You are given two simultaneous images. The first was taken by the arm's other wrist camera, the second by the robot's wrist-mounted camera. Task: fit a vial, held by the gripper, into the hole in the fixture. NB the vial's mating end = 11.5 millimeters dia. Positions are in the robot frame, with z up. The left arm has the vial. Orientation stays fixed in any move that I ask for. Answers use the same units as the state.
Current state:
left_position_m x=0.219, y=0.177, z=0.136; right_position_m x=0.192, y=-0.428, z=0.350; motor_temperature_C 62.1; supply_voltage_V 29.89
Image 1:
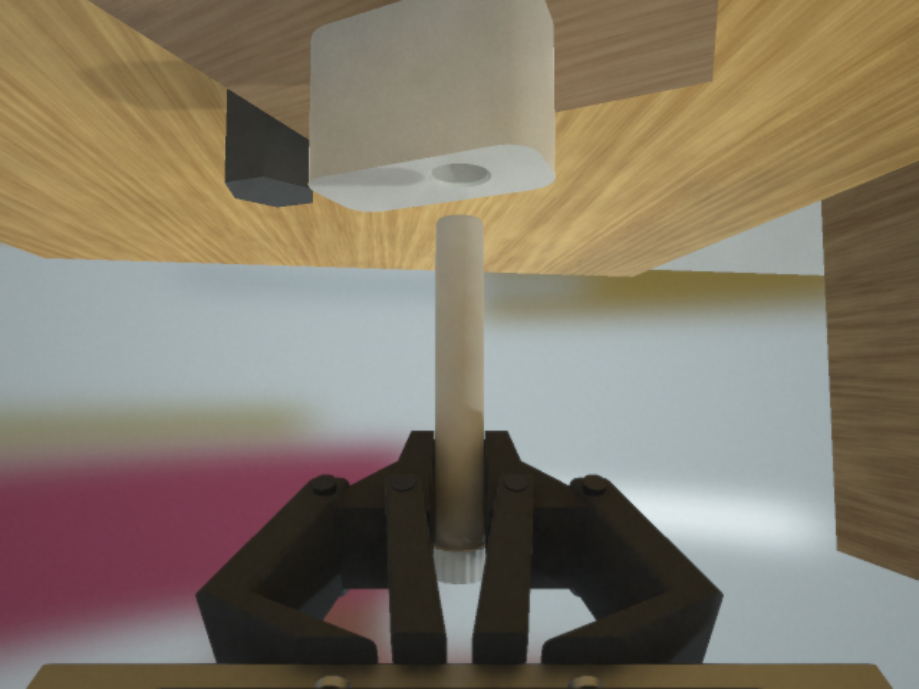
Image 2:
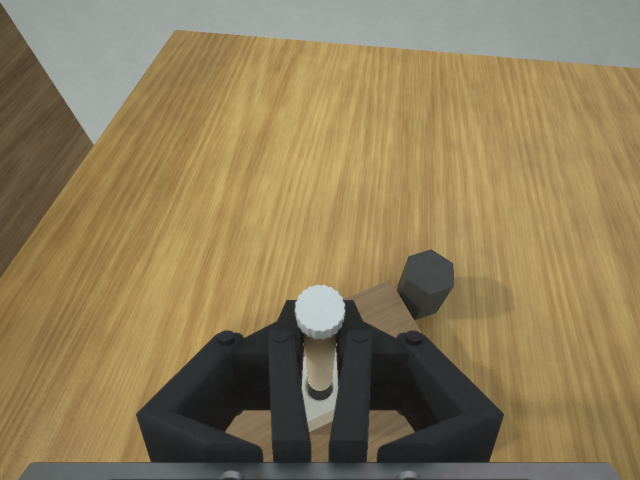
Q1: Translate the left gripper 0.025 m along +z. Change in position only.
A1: x=0.000, y=0.000, z=0.025
